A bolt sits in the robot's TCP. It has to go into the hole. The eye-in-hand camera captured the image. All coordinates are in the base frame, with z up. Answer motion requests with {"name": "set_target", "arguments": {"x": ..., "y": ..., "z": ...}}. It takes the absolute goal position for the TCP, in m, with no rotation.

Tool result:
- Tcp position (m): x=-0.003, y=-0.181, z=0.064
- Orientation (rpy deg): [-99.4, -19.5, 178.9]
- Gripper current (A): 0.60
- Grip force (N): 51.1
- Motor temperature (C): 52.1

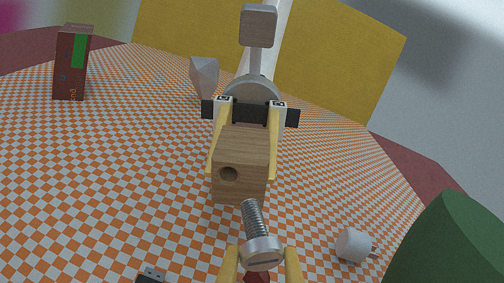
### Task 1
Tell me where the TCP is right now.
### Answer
x=-0.003, y=-0.181, z=0.064
